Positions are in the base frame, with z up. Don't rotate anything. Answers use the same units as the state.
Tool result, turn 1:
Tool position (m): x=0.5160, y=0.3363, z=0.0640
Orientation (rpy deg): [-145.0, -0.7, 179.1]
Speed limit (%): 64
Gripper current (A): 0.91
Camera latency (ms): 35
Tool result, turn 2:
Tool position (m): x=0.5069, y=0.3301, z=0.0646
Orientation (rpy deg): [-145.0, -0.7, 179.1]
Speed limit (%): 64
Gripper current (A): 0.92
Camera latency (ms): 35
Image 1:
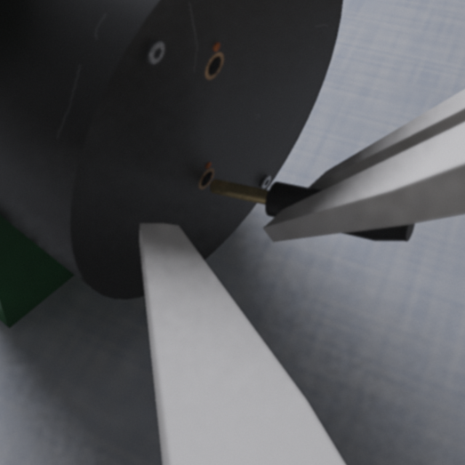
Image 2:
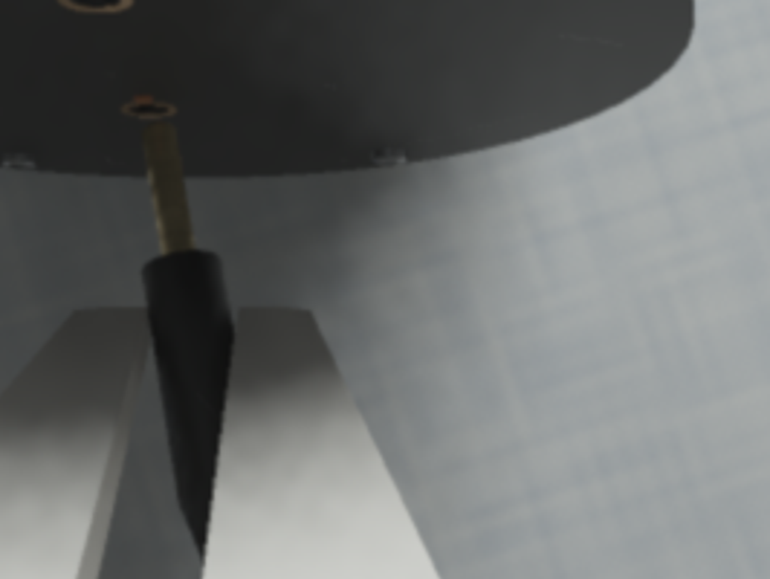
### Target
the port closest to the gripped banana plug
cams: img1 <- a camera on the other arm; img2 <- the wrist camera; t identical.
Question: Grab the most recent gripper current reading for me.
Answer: 0.92 A
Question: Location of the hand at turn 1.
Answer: x=0.5160, y=0.3363, z=0.0640
